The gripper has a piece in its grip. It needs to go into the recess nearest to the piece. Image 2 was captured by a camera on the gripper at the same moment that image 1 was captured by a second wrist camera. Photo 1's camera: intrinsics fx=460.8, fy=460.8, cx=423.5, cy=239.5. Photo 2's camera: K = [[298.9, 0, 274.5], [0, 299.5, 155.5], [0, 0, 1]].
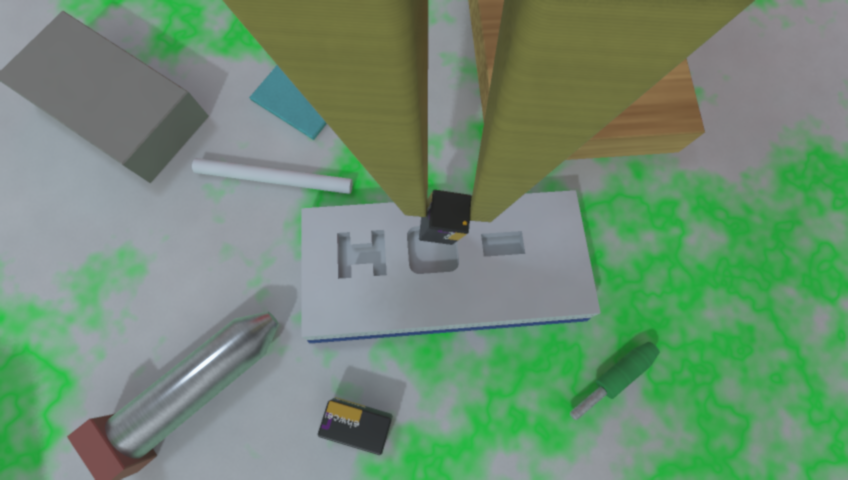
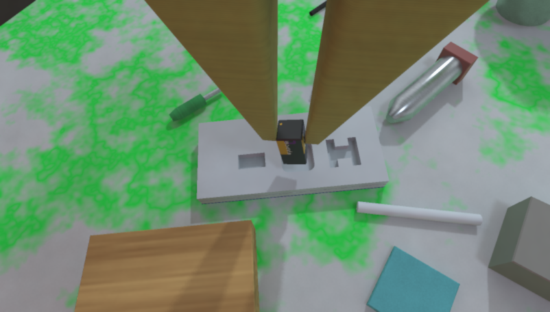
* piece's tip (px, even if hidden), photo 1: (437,225)
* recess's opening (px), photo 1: (432,248)
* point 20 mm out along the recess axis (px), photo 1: (435,233)
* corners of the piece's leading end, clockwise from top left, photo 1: (423,208), (454,212), (451,243), (420,239)
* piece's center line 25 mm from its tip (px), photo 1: (450,211)
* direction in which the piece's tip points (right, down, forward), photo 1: [-0.15, 0.16, 0.97]
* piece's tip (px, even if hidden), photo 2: (295,154)
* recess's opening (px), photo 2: (297,156)
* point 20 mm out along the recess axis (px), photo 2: (297,143)
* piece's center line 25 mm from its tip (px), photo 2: (290,130)
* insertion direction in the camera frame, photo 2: [0.05, 0.40, 0.92]
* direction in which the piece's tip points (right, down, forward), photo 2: [0.18, 0.53, 0.83]
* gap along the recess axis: 14.3 mm
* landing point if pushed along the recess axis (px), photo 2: (295,163)
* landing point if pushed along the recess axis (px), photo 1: (435,237)
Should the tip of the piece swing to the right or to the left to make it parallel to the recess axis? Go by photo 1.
right
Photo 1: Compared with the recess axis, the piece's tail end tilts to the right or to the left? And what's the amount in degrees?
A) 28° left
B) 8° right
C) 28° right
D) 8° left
B
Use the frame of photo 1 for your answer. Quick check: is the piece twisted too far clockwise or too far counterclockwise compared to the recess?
clockwise
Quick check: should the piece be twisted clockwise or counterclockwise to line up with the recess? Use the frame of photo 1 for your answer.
counterclockwise
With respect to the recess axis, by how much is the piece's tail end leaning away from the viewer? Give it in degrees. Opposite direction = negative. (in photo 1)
-7
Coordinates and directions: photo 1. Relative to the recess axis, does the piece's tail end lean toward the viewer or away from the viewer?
toward
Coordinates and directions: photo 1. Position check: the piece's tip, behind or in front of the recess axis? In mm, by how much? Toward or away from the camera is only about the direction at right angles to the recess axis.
behind, 5.3 mm
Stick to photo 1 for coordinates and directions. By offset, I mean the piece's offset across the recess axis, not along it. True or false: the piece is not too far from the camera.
False
